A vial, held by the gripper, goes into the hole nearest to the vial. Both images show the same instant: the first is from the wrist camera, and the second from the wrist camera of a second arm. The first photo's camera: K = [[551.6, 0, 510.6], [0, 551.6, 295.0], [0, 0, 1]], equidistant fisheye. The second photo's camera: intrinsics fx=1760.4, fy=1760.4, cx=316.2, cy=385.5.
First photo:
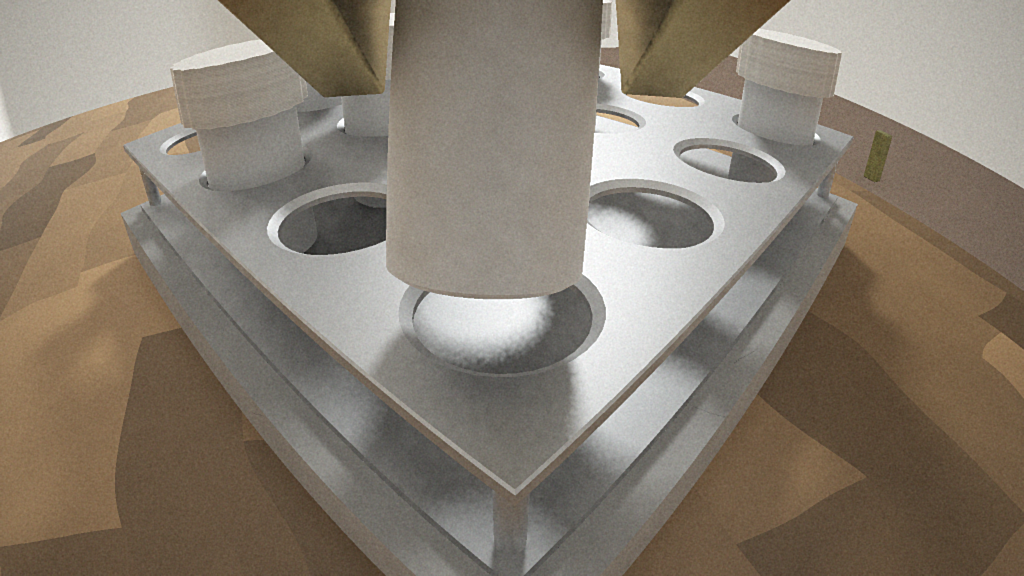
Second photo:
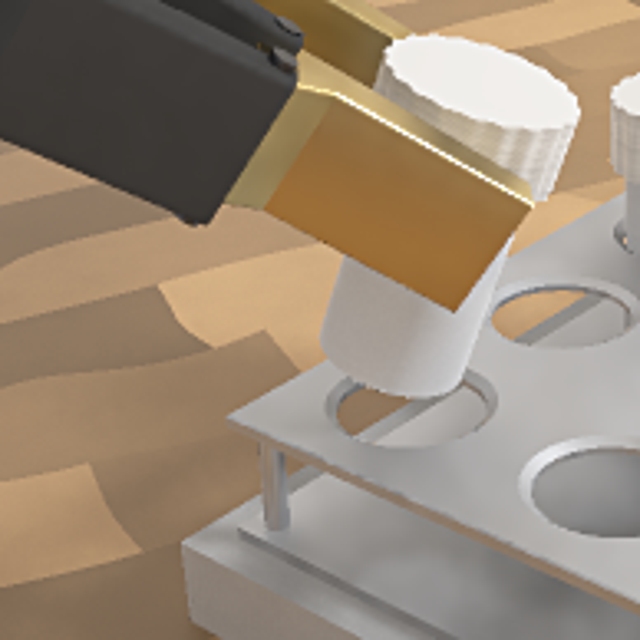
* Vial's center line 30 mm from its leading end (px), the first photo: [495, 57]
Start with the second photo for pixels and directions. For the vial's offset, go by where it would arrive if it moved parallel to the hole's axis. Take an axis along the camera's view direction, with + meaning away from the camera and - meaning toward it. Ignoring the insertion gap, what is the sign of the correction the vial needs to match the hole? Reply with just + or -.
-
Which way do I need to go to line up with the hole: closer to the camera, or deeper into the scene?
Closer to the camera.
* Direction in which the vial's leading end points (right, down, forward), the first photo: [-0.06, 0.95, 0.29]
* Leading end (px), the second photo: [389, 357]
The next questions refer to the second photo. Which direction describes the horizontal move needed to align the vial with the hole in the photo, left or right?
Right
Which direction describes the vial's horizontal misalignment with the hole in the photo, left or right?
Left
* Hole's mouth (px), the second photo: [411, 401]
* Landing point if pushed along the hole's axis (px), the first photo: [485, 318]
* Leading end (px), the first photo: [484, 272]
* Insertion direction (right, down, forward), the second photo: [0.07, 0.87, 0.49]
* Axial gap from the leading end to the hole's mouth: 8.2 mm
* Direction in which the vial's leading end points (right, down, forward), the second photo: [-0.25, 0.81, 0.53]
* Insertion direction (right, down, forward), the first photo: [-0.01, 0.81, 0.58]
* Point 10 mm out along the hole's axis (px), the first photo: [502, 249]
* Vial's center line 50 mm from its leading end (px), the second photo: [470, 117]
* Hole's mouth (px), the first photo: [502, 304]
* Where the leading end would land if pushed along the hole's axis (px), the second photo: [391, 396]
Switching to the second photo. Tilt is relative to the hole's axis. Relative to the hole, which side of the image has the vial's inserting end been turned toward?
Left
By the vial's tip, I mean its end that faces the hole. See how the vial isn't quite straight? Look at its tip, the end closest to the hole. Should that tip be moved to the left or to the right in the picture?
Right
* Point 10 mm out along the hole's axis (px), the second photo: [408, 354]
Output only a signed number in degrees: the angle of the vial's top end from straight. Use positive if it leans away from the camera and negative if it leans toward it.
-3
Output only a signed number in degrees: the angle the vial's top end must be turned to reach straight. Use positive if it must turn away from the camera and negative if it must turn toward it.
3
